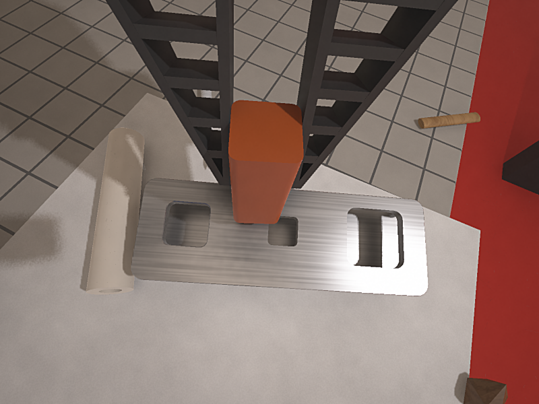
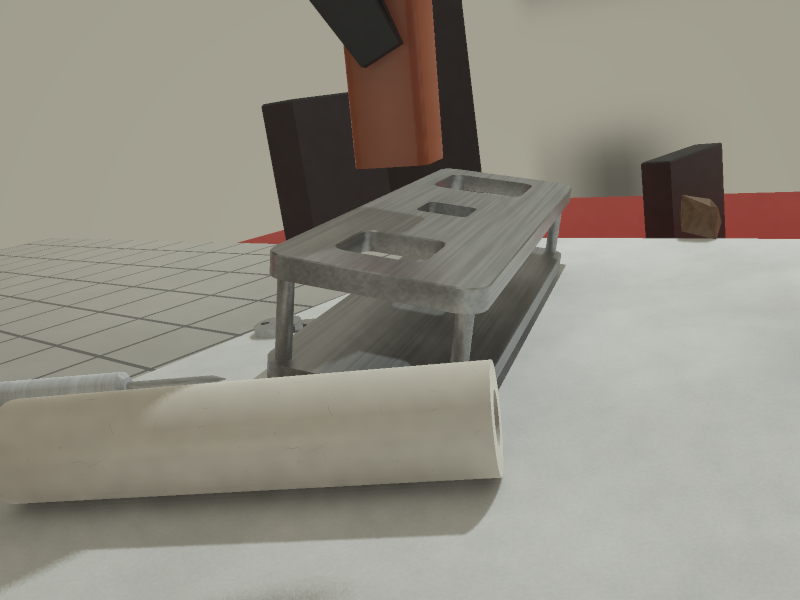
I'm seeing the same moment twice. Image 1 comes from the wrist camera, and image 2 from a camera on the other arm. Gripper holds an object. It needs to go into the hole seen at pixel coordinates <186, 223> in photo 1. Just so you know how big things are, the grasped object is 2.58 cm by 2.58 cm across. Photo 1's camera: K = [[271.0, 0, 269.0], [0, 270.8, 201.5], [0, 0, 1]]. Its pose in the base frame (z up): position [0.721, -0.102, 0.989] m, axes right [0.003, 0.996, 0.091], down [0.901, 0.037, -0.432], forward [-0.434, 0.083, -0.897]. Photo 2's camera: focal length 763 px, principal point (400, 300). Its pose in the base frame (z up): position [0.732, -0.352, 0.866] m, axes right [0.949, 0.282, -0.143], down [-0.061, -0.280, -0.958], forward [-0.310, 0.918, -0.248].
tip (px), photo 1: (256, 202)
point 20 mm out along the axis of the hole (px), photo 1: (178, 219)
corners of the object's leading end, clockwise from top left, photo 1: (235, 181), (278, 183), (278, 224), (233, 222)
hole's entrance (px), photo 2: (392, 244)
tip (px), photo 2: (400, 163)
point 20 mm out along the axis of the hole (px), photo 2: (397, 178)
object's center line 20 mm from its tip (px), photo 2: (395, 103)
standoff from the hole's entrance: 17.6 mm
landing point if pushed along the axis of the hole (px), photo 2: (396, 212)
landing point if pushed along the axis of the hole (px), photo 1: (255, 207)

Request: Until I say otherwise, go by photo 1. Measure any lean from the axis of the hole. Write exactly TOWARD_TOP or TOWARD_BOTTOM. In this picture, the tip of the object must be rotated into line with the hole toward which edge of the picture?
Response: TOWARD_TOP

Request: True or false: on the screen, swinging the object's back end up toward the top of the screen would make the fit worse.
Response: True

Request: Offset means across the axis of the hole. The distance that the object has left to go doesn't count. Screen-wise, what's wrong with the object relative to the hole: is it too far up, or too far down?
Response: It's too far up on the screen.

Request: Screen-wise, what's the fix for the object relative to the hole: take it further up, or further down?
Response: Take it further down on the screen.

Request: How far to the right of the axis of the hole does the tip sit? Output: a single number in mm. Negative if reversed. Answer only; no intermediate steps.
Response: 43.0

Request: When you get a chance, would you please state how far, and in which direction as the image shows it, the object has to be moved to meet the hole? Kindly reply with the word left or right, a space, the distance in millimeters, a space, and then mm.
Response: left 43.0 mm
